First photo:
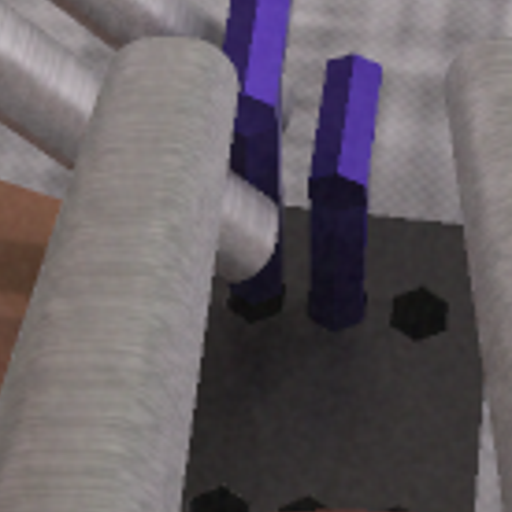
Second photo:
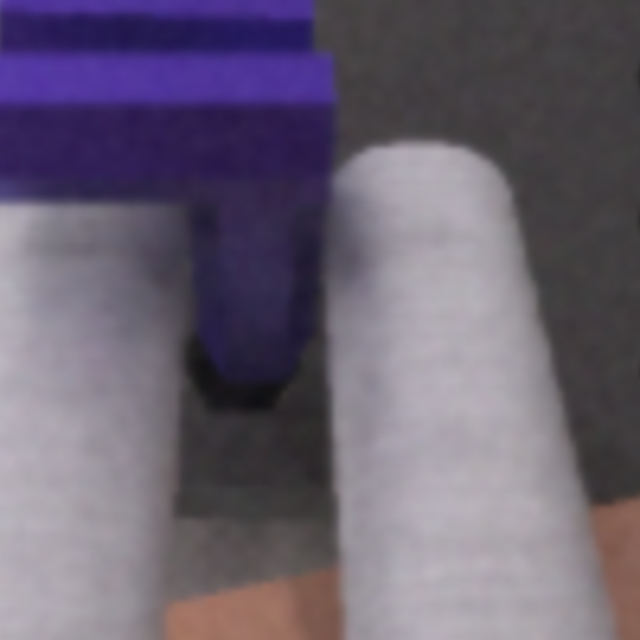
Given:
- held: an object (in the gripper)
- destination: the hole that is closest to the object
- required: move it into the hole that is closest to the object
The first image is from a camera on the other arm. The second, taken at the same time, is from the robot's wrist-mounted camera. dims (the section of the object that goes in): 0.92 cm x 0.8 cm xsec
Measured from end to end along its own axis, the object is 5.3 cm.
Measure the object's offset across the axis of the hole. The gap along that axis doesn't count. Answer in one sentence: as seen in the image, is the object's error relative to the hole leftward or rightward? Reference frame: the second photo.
Its error is rightward.
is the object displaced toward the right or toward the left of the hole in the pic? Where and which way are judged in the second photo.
toward the right
